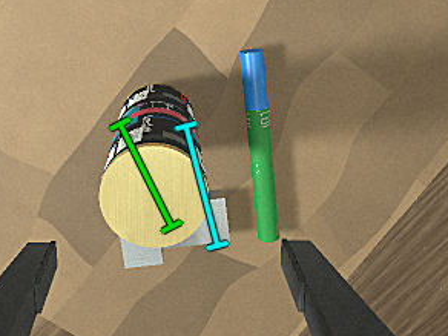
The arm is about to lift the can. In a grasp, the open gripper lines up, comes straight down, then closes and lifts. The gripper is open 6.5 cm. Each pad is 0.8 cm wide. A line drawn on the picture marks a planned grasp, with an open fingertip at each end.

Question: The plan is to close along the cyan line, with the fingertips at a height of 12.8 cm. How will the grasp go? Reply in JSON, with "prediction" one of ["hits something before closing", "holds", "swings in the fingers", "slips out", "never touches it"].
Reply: {"prediction": "slips out"}
